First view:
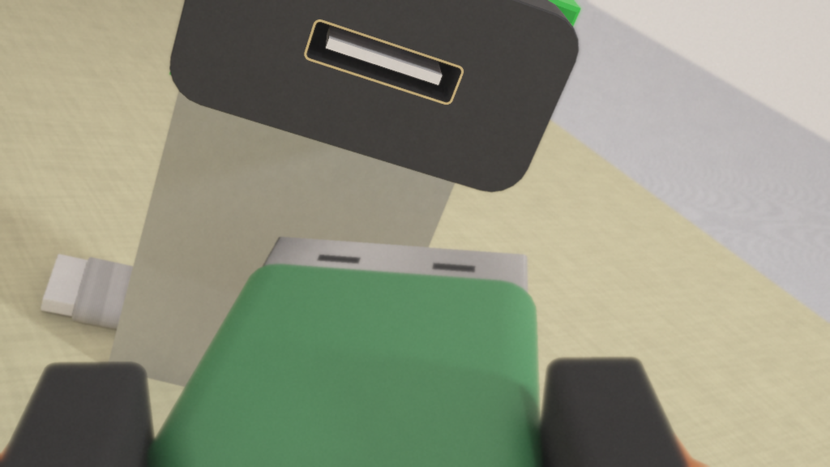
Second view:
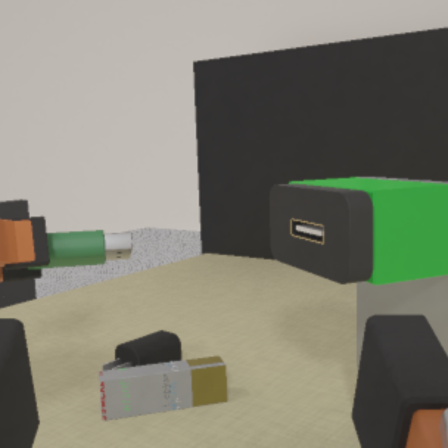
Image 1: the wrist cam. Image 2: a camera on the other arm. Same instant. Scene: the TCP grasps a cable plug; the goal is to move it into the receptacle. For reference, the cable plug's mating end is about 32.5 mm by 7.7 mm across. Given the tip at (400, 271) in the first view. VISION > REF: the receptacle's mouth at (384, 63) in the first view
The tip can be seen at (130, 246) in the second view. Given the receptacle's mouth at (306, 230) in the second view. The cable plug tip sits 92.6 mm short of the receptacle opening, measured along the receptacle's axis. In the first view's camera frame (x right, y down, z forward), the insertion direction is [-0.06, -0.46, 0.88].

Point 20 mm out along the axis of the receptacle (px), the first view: (388, 93)
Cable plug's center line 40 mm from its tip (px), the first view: (350, 461)
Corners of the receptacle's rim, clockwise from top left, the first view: (316, 20), (462, 69), (449, 103), (305, 57)
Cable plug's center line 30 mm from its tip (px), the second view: (63, 250)
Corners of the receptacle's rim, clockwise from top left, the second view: (291, 219), (323, 226), (323, 243), (291, 234)
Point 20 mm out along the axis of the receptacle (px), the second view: (272, 234)
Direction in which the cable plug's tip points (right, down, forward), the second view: [0.97, -0.06, 0.22]
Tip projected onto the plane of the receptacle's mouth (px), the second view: (305, 228)
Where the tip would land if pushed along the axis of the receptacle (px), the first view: (380, 57)
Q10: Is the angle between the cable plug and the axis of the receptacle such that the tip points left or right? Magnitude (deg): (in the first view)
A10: Right, 9°
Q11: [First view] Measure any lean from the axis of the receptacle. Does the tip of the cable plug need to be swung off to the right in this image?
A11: No.
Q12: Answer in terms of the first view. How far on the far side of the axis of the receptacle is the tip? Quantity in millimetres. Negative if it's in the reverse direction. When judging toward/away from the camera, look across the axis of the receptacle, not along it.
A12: -1
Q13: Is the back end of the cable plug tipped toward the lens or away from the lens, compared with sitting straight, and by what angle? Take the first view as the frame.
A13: Toward the lens, 5°
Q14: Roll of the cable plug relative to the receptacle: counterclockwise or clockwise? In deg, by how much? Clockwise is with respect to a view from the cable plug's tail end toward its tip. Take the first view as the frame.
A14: Counterclockwise, 18°
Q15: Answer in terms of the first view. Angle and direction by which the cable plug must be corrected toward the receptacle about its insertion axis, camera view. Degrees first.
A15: 18° clockwise
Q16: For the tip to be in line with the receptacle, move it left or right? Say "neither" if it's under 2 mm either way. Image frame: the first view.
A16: neither
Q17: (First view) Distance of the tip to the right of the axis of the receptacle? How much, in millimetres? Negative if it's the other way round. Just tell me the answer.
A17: -1
